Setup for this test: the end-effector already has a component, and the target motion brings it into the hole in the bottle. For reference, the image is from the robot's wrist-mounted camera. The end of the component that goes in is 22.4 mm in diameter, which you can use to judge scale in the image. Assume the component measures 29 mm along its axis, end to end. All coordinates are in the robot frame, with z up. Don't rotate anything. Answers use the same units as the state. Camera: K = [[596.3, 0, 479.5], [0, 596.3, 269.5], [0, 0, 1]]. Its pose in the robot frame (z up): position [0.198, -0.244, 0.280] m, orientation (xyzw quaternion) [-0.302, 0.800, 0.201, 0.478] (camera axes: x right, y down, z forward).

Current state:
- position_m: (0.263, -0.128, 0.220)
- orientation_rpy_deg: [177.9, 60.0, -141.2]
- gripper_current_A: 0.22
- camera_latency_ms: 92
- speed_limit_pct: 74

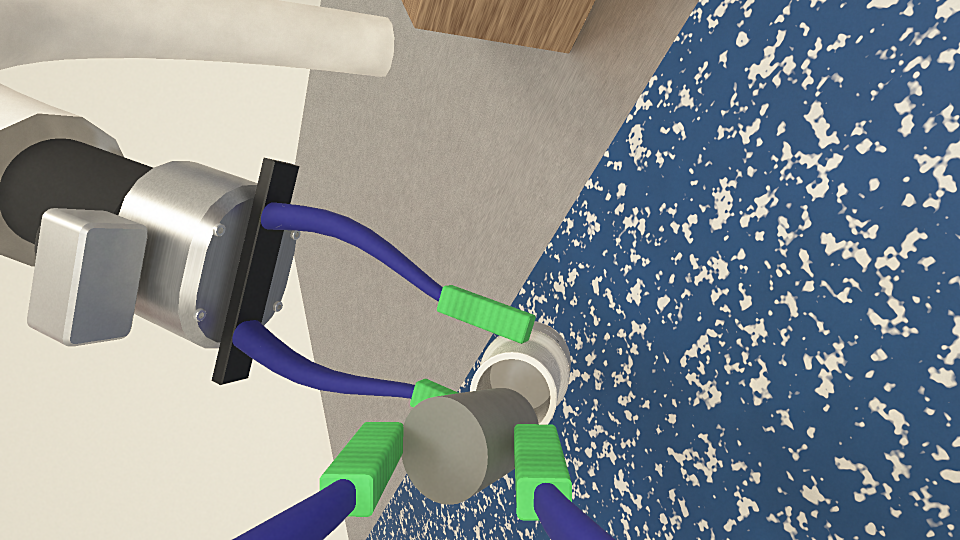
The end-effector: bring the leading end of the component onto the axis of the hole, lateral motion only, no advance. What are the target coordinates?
(0.265, -0.130, 0.220)
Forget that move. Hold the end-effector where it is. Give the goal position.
(0.263, -0.128, 0.220)
